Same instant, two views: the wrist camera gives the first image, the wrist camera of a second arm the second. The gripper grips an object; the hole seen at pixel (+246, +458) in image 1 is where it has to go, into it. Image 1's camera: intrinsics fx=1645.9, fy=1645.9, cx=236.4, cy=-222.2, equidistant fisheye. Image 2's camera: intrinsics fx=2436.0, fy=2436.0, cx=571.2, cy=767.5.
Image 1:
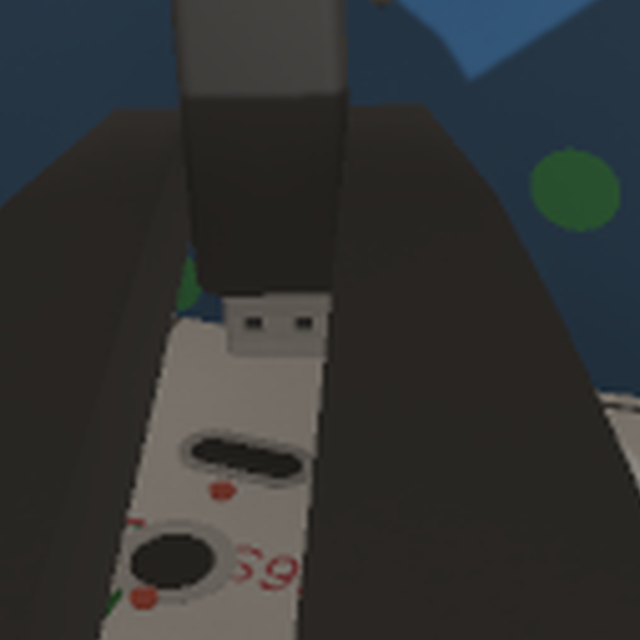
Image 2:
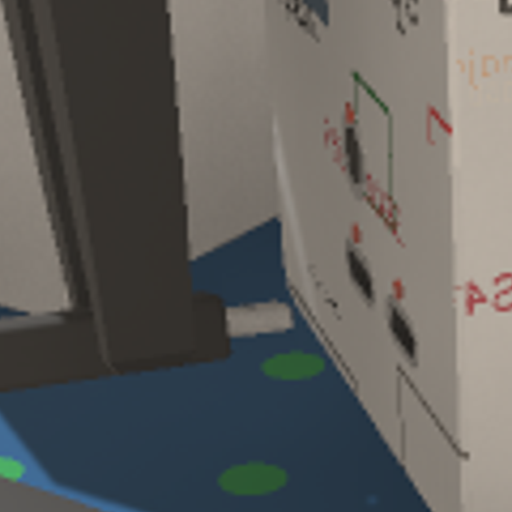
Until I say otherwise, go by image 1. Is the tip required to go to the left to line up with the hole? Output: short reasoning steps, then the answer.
Tip at (282, 350), hole at (246, 458)
Gap along the axis ≈ 7.8 mm
Pushed straight in, it lands at (288, 432)
Its miss has a component of 43.6 px to the right
Scale that way ≈ 13.17 px/mm
Offset = 43.6 / 13.17 = 3.3 mm
So: Yes
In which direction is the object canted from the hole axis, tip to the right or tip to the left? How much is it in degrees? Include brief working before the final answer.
Tip at (282, 350)
20 mm back along its center line: (266, 115)
If it were straight, that would be at (266, 115)
The difference has a component of 0.0 px to the left
At about 14.47 px/mm, that's 0.0 / 14.47 = 0.0 mm
Its rear end leans asin(0.0 / 20) = 0° that way
So: 0°
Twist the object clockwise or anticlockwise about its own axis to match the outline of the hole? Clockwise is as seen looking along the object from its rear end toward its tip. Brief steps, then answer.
Across its tip, its midline runs from (228, 350) to (337, 350)
Matched to the hole, that would run from (232, 340) to (333, 360)
So it's rolled about 19° anticlockwise
So: Clockwise
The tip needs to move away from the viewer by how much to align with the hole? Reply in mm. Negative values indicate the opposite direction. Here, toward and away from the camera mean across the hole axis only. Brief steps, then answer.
Image 1: tip at (282, 350), hole at (246, 458)
Image 2: tip at (284, 314), hole at (360, 273)
Let g be the gap along the axis, d the offset away from image 1's camera, and s the offset to the right in image 1
s ≈ 3.3 mm
In image 1 it looks 7.9 mm out along the axis: 0.78 g + 0.63 d - 0.01 s = 7.9
In image 2 it looks 3.1 mm across the axis (down is positive): 1.0 d + 0.06 s = 3.1
Solving: g = 7.8 mm, d = 2.9 mm
So: -2.9
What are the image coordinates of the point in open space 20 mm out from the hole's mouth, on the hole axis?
(227, 237)
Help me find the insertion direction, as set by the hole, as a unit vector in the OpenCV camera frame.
[0.07, 0.96, 0.26]
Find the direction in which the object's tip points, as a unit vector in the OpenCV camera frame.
[0.07, 0.96, 0.26]
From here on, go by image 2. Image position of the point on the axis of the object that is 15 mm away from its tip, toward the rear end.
(141, 335)
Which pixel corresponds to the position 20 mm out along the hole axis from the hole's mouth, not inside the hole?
(168, 299)
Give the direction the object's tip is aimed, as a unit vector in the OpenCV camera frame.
[0.94, -0.19, 0.28]
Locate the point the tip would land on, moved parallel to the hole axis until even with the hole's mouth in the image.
(357, 304)
